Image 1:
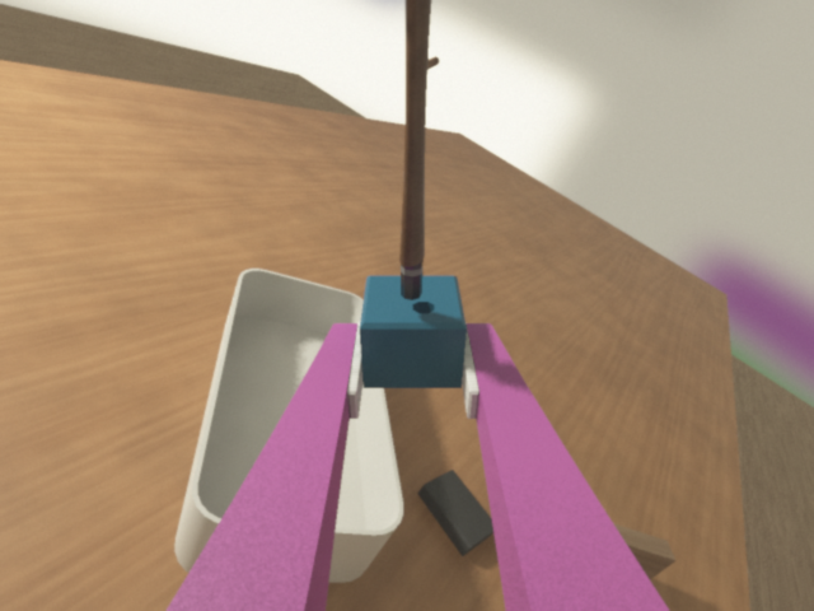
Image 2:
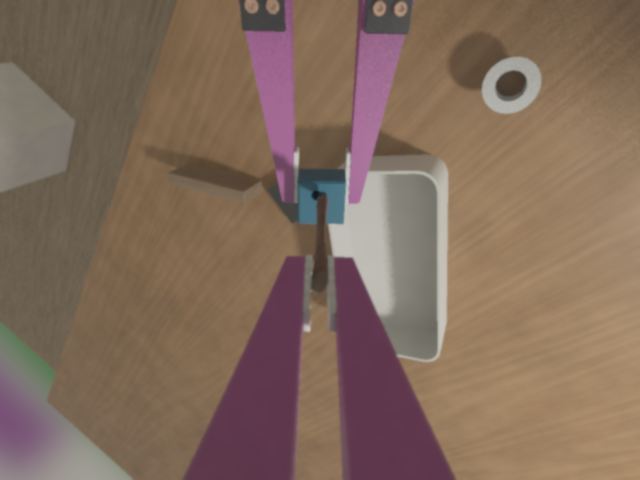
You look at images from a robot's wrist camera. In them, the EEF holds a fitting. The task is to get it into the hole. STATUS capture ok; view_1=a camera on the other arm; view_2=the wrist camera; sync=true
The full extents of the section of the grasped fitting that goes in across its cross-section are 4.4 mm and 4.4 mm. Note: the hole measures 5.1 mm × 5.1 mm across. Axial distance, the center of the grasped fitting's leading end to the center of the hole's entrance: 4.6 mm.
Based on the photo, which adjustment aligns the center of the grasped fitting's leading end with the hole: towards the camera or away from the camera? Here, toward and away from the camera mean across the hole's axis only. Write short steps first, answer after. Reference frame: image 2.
Image 2: tip at (322, 195), hole at (316, 195)
Image 1: tip at (411, 294), hole at (423, 307)
Let g be the gap along the axis, d the offset away from image 2's camera, and s the offset to the right in image 2
s ≈ 2.9 mm
In image 2 it looks 0.0 mm out along the axis: 0.4 g + 0.92 d - 0.02 s = 0.0
In image 1 it looks 2.7 mm out along the axis: 0.84 g + 0.55 d - 0.03 s = 2.7
Solving: g = 4.6 mm, d = -1.9 mm
Answer: away
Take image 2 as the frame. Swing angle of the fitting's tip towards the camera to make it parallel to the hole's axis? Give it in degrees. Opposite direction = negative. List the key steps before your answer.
If it were straight, the fitting would be seen about 23° from end-on
It's seen about 22° from end-on
Its tail end leans 23 - 22 = 1° towards the camera, so its tip points away from the camera
Answer: 1
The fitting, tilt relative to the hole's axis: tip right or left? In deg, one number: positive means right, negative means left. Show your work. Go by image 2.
Tip at (322, 195)
50 mm back along its center line: (320, 249)
If it were straight, that would be at (322, 252)
The difference has a component of 2.2 px left
At about 2.81 px/mm, that's 2.2 / 2.81 = 0.8 mm
Its tail end leans asin(0.8 / 50) = 1° that way, so its tip points right
Answer: 1
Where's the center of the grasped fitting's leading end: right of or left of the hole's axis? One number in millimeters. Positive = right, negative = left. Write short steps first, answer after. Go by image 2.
Tip at (322, 195), hole at (316, 195)
Gap along the axis ≈ 4.6 mm
Pushed straight in, it lands at (322, 192)
Its miss has a component of 6.0 px right
Scale that way ≈ 2.06 px/mm
Offset = 6.0 / 2.06 = 2.9 mm
Answer: 2.9
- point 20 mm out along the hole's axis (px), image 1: (425, 226)
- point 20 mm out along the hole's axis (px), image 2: (315, 213)
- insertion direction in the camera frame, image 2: [0.00, -0.50, 0.86]
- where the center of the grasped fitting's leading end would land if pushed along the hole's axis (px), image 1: (411, 311)
